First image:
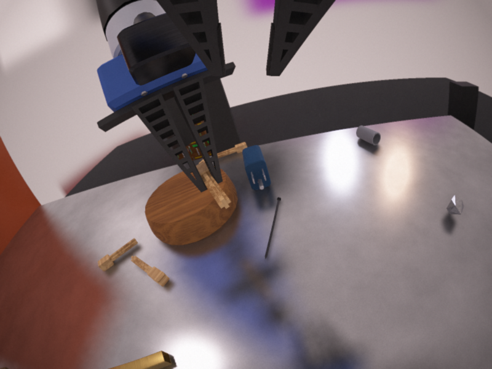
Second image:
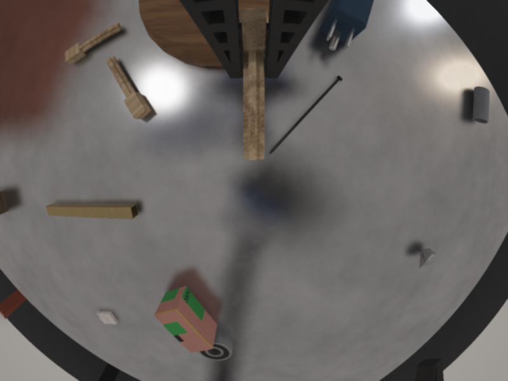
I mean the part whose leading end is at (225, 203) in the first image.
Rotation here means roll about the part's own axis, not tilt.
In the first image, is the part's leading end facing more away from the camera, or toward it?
toward
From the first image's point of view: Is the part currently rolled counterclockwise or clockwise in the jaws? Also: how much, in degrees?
counterclockwise, 8°
